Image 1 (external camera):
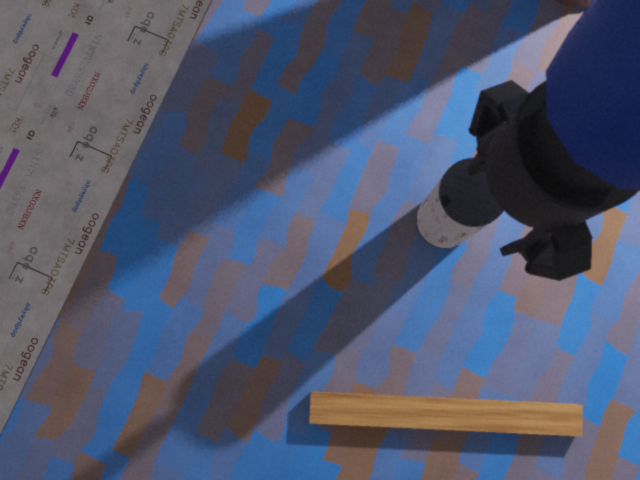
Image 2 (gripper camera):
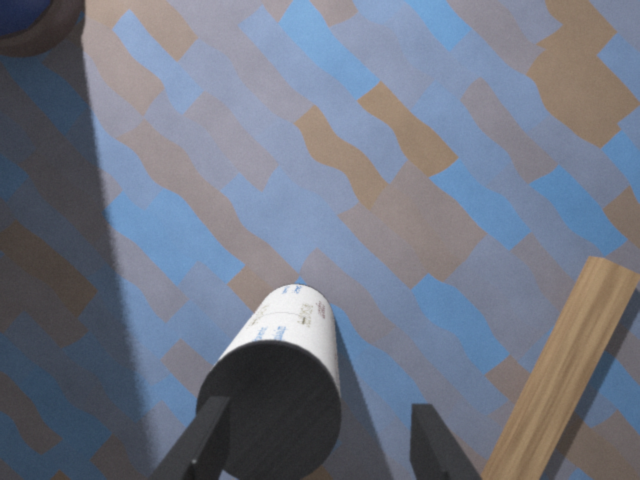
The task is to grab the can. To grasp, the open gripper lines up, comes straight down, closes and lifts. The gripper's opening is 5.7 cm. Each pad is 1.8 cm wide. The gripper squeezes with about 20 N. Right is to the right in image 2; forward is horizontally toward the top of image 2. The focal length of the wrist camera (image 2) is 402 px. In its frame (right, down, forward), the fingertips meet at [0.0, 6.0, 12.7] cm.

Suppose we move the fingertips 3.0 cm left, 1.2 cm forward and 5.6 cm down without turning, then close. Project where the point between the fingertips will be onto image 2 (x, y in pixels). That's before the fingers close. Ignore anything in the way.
[255, 337]

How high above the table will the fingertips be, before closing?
9.5 cm

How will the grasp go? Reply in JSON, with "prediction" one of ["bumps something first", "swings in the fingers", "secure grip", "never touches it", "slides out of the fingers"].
{"prediction": "bumps something first"}
